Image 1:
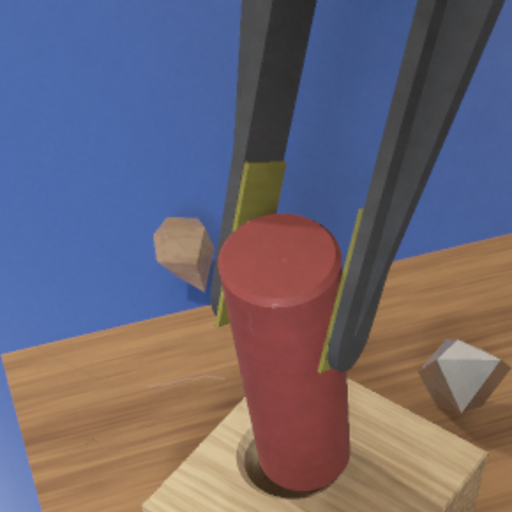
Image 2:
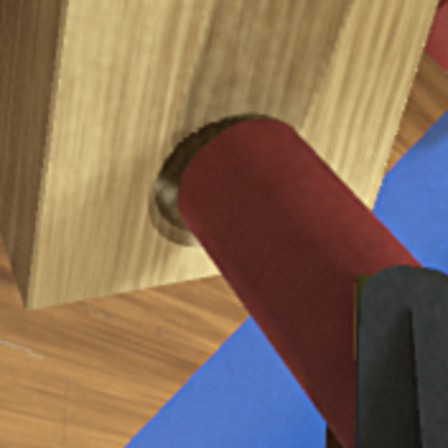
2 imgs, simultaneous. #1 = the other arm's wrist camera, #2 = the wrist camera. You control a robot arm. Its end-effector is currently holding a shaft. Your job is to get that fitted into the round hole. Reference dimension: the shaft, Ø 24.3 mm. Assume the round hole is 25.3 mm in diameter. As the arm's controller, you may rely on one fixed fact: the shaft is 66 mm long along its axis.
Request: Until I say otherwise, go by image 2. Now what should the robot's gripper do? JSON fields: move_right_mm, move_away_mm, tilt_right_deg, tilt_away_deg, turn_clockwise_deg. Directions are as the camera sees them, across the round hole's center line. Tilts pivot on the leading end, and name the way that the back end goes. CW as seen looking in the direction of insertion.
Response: {"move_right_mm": -2.5, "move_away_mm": 3.8, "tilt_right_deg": -4, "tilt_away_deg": -3, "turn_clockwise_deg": 0}
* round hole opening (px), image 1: [290, 455]
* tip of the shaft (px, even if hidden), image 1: [304, 454]
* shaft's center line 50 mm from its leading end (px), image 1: [287, 316]
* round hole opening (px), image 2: [227, 182]
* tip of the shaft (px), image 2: [239, 173]
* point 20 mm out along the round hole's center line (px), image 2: [275, 255]
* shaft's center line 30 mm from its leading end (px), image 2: [333, 288]
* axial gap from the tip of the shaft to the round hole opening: 4 mm
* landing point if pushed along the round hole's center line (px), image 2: [231, 161]
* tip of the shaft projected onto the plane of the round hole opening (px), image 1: [304, 462]
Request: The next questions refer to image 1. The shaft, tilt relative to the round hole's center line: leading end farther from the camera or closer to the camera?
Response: farther
